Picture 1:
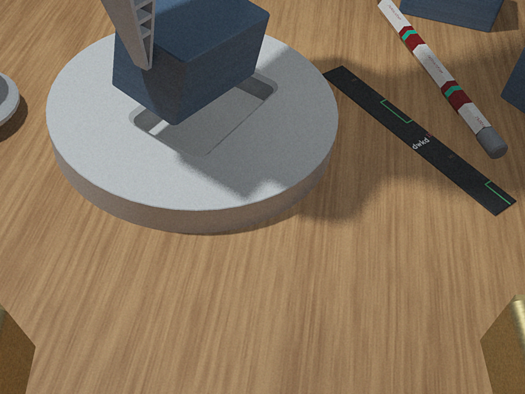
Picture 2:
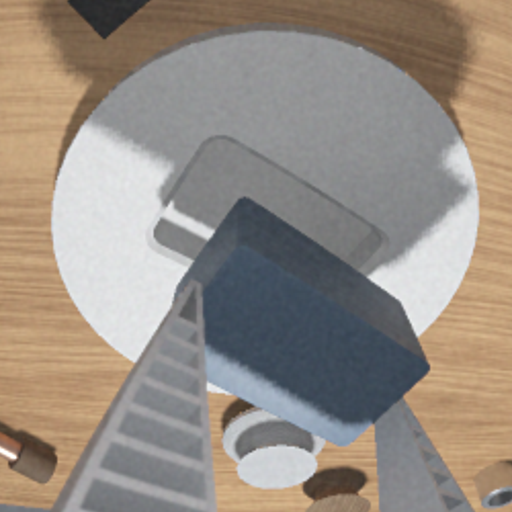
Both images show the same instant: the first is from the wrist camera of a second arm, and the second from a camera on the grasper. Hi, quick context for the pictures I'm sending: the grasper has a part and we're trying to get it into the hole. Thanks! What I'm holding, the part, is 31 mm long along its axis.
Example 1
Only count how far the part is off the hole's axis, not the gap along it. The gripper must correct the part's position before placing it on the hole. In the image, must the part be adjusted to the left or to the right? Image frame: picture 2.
To the left
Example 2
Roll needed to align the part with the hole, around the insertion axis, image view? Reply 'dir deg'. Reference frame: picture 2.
ccw 2
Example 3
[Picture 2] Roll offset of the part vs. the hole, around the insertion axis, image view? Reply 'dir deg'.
cw 2
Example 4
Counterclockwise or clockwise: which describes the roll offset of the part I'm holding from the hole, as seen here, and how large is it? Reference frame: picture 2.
Clockwise, 2°.
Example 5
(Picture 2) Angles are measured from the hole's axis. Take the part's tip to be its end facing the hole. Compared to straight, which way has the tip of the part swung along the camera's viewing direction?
Away from the camera
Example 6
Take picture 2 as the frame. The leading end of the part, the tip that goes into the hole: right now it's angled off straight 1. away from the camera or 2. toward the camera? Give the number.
1
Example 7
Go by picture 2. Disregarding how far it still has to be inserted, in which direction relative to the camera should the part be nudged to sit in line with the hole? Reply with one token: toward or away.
toward
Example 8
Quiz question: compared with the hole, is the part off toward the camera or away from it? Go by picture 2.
Away from it
